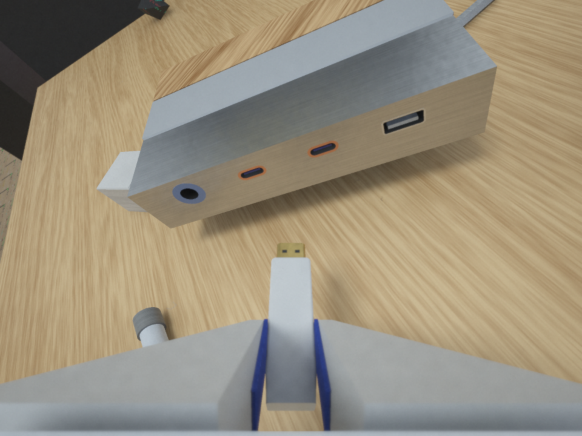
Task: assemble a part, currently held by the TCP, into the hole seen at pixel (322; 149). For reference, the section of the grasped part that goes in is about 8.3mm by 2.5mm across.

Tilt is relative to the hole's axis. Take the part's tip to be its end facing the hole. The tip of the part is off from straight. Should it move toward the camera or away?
toward

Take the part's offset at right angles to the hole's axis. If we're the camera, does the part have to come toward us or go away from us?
toward us

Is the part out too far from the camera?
Yes

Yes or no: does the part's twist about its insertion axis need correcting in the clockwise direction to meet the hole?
No

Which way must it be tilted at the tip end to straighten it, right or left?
left

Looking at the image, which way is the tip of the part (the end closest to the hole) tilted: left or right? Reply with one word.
right

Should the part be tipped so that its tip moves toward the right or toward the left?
Its tip should move toward the left.

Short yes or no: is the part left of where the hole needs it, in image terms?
Yes
